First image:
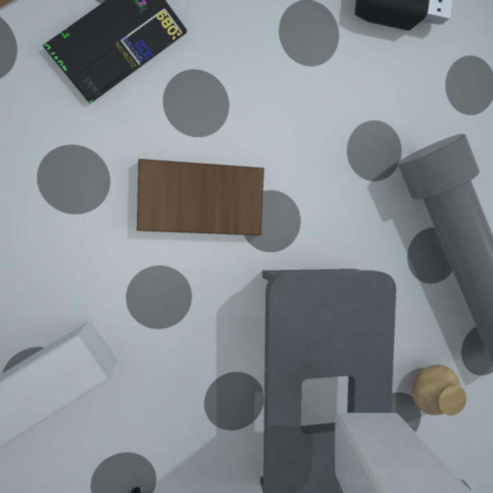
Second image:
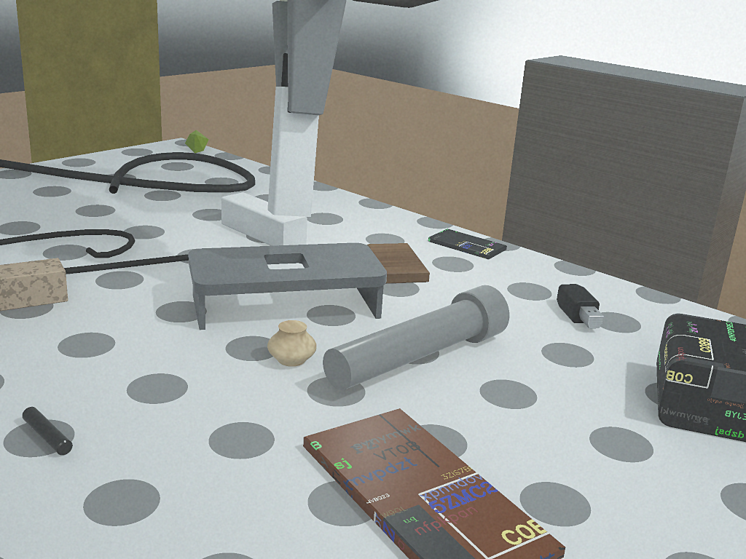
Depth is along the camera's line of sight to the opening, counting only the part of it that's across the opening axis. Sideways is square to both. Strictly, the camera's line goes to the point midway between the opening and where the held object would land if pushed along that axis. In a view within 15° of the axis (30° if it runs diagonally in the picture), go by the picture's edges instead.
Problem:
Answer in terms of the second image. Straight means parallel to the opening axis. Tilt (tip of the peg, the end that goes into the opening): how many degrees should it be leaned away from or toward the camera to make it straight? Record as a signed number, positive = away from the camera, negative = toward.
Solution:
11°
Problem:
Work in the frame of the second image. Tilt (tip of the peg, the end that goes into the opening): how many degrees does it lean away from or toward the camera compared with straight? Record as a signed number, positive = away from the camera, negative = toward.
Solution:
-11°
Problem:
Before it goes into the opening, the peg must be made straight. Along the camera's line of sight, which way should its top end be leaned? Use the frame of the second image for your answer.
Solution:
Toward the camera
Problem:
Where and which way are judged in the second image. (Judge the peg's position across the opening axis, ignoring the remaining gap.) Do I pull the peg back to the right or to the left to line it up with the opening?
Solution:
left
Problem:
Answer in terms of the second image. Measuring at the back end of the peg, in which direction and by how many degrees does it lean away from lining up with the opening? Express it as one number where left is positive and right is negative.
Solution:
-3°
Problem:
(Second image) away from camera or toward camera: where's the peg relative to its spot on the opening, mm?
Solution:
toward camera, 0.9 mm
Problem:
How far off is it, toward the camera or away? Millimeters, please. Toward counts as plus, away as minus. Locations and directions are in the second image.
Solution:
+0.9 mm
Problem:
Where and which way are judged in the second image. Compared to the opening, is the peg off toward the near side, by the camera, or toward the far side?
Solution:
Toward the near side, 0.9 mm.
